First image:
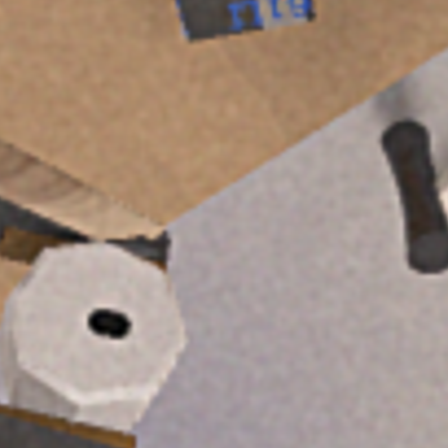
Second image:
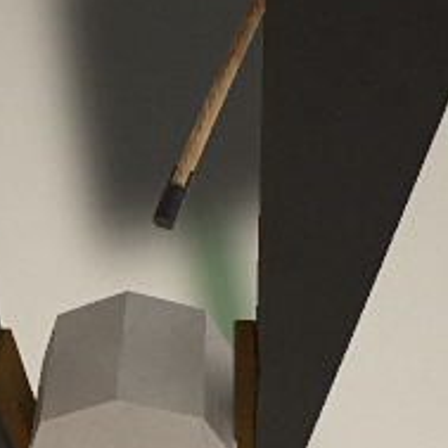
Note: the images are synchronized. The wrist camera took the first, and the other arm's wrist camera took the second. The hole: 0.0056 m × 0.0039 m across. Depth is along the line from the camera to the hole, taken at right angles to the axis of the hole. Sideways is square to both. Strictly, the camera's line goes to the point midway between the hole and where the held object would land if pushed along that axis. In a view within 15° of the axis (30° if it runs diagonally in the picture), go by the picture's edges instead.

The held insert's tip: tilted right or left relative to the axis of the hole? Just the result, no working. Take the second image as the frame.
Left

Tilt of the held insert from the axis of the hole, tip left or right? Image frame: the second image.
Left

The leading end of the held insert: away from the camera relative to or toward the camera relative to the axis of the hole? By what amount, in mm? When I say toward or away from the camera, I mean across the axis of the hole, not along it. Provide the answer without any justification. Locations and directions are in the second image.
Away, 0.5 mm

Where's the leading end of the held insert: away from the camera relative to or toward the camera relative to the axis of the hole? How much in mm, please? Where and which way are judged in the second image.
Away, 0.5 mm

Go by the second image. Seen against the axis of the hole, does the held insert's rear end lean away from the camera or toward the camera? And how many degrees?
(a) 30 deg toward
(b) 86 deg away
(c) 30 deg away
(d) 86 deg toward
a

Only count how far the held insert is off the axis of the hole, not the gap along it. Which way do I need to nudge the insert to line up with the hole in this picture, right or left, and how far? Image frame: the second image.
Left, 0.9 mm

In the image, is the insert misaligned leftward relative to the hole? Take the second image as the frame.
No
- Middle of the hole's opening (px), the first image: (109, 323)
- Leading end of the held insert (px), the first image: (149, 241)
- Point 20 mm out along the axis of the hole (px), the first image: (135, 257)
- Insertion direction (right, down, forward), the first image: [0.00, 0.39, 0.92]
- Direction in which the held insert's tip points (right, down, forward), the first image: [0.51, 0.12, 0.85]
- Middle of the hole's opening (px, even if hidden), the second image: (144, 358)
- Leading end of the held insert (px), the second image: (163, 223)
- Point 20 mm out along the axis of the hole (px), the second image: (154, 248)
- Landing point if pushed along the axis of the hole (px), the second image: (152, 361)
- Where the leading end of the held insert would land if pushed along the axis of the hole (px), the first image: (112, 330)

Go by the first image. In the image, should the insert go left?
Yes

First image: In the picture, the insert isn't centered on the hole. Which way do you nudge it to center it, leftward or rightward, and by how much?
Leftward, 0.7 mm
